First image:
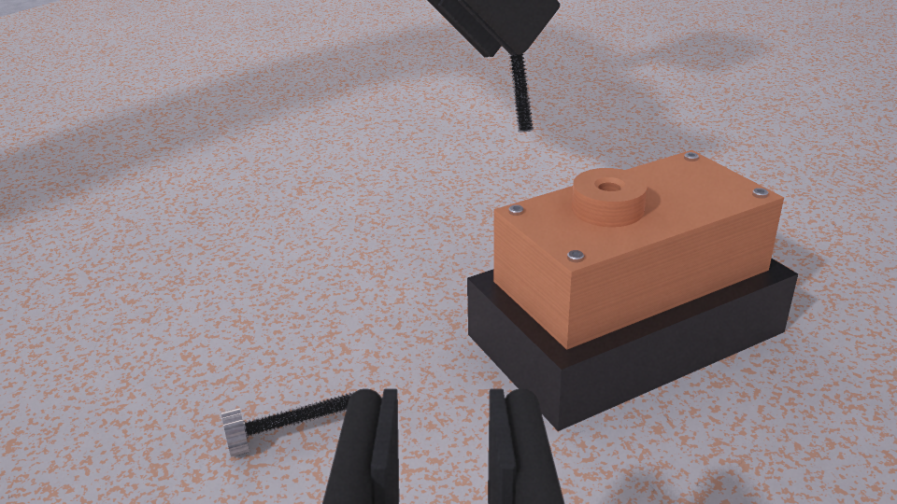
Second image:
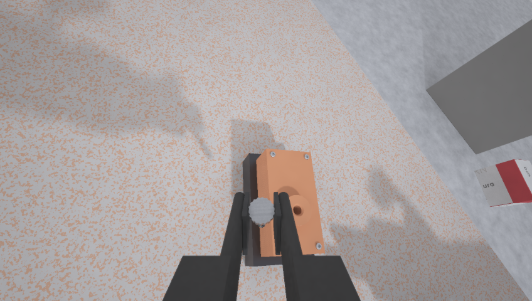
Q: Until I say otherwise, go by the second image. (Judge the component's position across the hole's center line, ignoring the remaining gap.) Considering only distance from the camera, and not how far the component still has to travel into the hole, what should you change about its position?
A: Move it farther from the camera
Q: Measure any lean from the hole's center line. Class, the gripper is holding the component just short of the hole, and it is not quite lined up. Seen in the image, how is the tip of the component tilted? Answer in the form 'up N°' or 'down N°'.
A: down 8°
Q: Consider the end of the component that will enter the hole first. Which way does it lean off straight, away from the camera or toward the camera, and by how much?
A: Away from the camera, 17°
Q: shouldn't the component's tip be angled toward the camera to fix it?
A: yes
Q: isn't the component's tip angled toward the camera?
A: no
